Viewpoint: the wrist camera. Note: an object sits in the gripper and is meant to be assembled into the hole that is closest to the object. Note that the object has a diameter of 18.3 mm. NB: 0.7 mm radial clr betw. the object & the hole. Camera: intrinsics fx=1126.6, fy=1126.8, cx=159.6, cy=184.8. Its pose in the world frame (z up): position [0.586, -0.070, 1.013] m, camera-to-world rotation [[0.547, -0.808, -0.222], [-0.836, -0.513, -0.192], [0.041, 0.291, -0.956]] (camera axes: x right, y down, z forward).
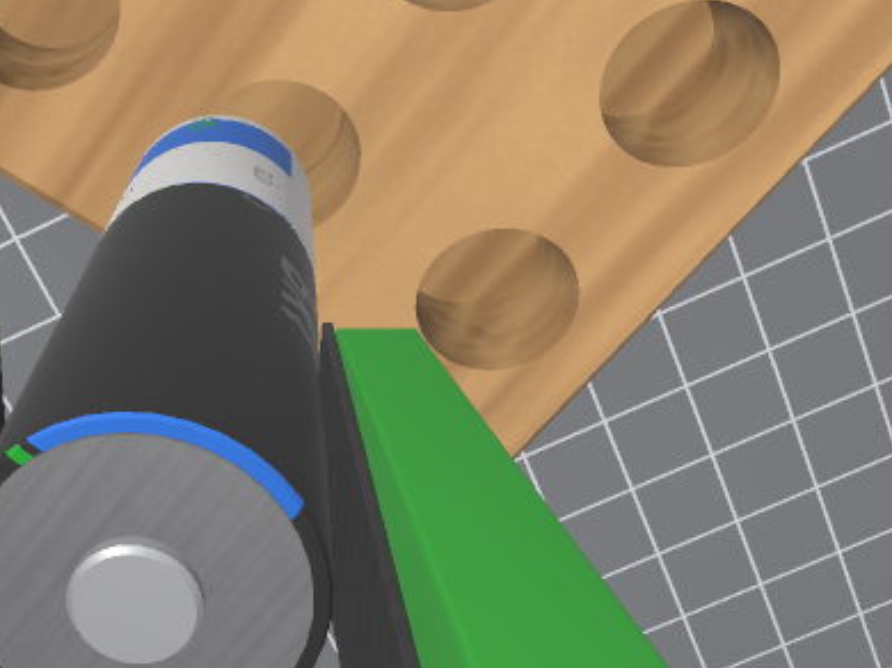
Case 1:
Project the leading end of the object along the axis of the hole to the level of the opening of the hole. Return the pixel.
[217, 145]

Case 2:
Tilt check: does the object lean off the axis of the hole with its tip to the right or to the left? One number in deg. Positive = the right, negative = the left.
4

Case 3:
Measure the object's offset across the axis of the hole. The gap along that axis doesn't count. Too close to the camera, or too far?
Too close.

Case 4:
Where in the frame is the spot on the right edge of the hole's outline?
[360, 151]

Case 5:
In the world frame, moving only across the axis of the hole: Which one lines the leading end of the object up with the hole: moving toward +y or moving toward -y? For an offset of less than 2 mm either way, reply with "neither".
-y

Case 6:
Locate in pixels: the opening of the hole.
[275, 160]

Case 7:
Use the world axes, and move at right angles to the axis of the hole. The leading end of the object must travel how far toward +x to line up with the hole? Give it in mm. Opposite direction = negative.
2.2

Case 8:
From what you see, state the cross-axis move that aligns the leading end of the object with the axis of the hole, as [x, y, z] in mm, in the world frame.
[2.2, -6.7, 0.3]

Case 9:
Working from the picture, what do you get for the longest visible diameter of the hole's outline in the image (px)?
170

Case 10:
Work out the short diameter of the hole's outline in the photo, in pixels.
156

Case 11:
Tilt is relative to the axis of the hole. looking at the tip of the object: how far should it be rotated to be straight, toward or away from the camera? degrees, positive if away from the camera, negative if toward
-8°

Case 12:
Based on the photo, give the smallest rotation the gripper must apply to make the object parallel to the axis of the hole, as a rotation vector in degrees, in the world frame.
[8, -4, 1]

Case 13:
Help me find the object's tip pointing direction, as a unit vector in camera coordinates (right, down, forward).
[0.11, -0.27, 0.96]

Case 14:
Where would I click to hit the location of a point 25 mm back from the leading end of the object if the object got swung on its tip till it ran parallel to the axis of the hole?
[226, 325]

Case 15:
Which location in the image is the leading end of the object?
[220, 201]

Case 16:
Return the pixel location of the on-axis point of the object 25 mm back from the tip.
[201, 289]

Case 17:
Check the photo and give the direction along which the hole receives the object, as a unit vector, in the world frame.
[0.13, 0.00, -0.99]

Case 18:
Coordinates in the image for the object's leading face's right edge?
[309, 193]

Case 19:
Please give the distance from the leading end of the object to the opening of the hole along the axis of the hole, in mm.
16.0
